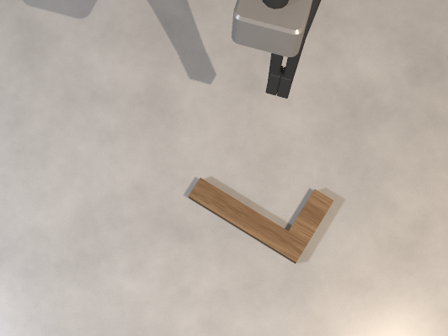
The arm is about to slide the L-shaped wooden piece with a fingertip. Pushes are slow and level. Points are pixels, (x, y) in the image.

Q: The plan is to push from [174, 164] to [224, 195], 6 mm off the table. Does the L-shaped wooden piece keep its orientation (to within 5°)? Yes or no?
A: Yes
